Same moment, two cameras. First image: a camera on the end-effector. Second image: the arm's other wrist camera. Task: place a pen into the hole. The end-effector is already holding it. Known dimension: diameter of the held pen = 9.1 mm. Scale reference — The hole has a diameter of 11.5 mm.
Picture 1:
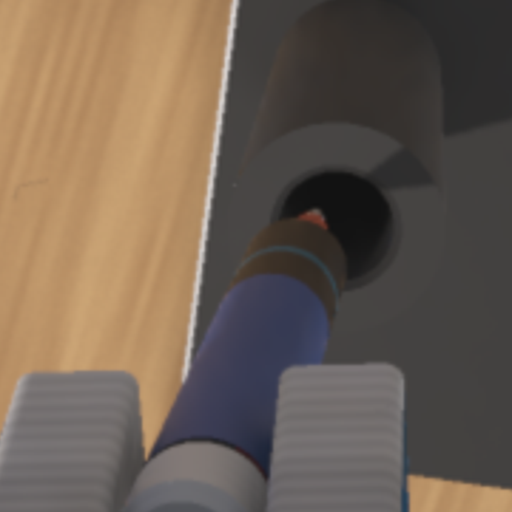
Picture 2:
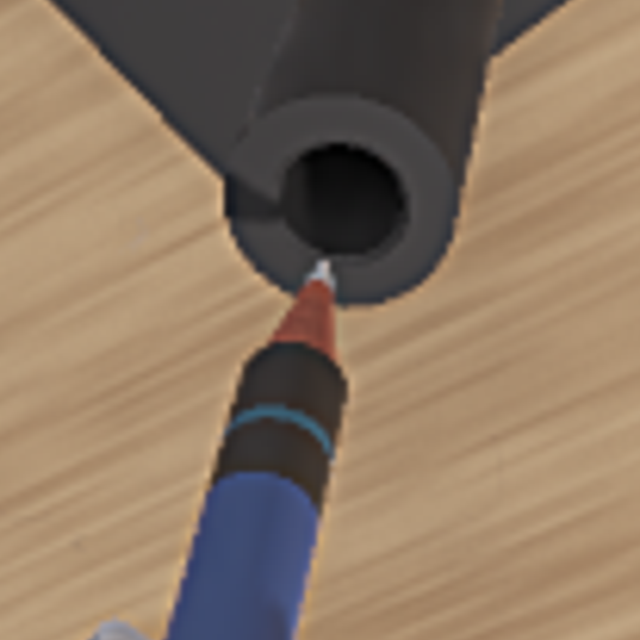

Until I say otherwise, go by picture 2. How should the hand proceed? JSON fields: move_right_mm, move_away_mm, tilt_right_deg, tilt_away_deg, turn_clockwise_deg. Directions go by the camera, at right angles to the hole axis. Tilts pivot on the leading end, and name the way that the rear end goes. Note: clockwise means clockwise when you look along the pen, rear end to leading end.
{"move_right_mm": -0.3, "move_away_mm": -3.4, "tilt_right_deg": -1, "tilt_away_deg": -3, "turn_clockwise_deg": 0}
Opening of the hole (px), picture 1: (335,228)
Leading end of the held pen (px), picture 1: (316,214)
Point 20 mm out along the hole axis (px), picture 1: (327,289)
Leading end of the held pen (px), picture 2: (324,264)
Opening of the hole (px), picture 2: (339,204)
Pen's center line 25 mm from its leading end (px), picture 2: (285,420)
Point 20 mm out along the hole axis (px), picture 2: (307,308)
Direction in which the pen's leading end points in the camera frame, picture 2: [0.14, -0.55, 0.83]
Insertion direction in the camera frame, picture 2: [0.15, -0.50, 0.85]
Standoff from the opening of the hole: 5.4 mm
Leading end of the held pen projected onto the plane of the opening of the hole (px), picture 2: (332,237)
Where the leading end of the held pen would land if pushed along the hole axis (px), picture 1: (318,199)

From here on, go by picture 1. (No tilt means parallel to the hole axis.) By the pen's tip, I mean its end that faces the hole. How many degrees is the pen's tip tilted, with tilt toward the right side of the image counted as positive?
3°

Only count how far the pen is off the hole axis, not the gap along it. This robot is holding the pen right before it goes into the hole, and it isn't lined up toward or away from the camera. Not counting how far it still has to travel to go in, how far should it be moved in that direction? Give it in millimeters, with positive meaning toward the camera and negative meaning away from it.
-2.7 mm

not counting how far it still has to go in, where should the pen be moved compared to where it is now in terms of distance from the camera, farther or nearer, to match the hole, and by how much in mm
farther, 2.7 mm

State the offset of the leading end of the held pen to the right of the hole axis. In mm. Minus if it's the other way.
-2.1
